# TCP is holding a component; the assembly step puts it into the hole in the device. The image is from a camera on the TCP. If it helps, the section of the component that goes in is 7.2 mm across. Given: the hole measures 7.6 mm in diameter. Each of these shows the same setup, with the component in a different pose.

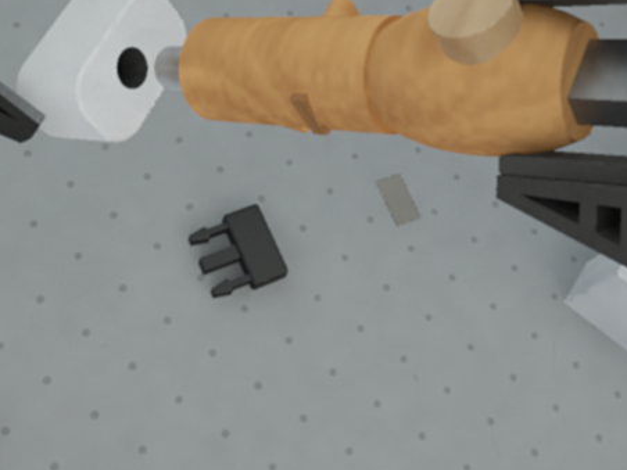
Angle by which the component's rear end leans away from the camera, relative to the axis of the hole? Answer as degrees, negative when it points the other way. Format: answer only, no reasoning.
-3

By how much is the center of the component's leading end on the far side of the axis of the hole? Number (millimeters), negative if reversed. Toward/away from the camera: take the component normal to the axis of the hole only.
-3.6

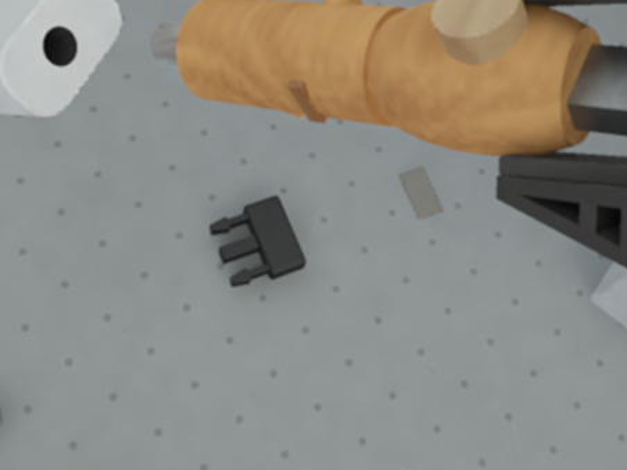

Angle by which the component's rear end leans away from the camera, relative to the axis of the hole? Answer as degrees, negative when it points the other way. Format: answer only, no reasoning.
3

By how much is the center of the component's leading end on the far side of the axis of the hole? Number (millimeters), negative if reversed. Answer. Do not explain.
0.0

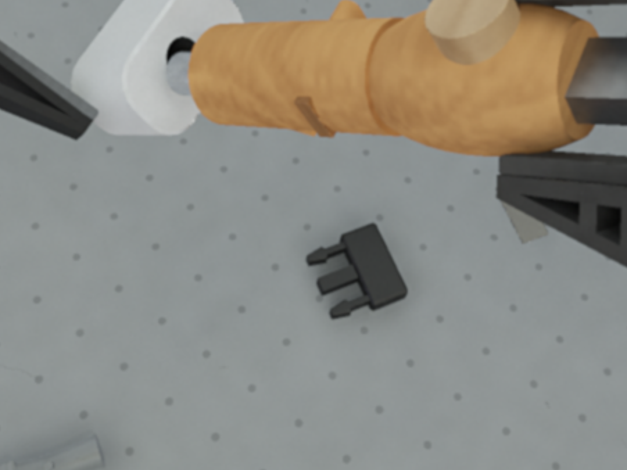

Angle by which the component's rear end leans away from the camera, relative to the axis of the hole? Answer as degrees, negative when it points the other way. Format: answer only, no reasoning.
4

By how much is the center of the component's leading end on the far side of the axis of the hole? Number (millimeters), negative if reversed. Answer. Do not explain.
-2.0
